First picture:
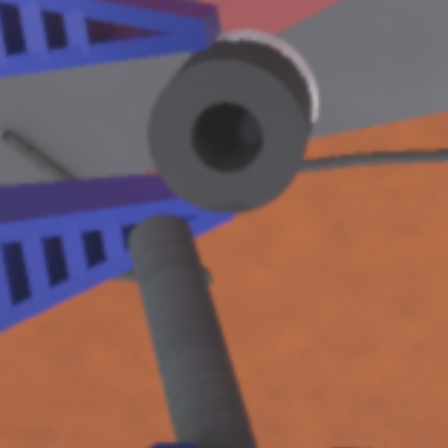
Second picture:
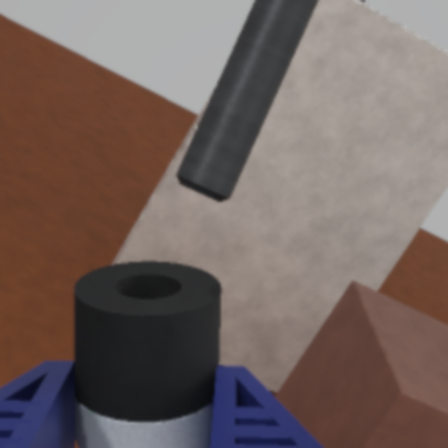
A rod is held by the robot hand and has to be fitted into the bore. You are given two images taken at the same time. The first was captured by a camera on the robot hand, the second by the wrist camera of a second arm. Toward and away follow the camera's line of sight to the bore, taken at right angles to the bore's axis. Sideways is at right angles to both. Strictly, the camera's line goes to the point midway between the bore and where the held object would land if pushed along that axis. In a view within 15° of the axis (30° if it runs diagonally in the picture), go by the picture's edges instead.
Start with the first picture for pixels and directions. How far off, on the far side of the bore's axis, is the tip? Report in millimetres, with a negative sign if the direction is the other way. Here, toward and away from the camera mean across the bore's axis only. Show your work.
The first picture: tip at [159, 234], bore at [226, 137]
The second picture: tip at [199, 193], bore at [148, 286]
Let g be the gap along the axis, d the offset away from the first picture's camera, and s the offset to the right in the first picture
s ≈ -1.9 mm
In the first picture it looks 16.7 mm out along the axis: 0.27 g + 0.96 d + 0.02 s = 16.7
In the second picture it looks 14.0 mm out along the axis: 0.93 g - 0.24 d + 0.27 s = 14.0
Solving: g = 18.7 mm, d = 12.2 mm
Answer: 12.2
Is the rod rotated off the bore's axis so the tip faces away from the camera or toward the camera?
toward
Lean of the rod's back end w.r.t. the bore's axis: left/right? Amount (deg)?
right, 26 degrees
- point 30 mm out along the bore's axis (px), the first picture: [198, 192]
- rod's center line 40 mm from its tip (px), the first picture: [214, 436]
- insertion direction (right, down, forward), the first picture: [0.00, -0.25, 0.97]
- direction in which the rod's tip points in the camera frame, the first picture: [-0.30, -0.55, 0.77]
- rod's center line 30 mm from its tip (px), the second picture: [279, 17]
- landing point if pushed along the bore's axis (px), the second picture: [197, 308]
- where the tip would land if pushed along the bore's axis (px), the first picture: [180, 197]
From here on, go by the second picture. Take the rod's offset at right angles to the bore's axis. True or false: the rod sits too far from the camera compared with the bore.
False
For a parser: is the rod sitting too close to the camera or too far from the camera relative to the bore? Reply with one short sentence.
It is too close to the camera.
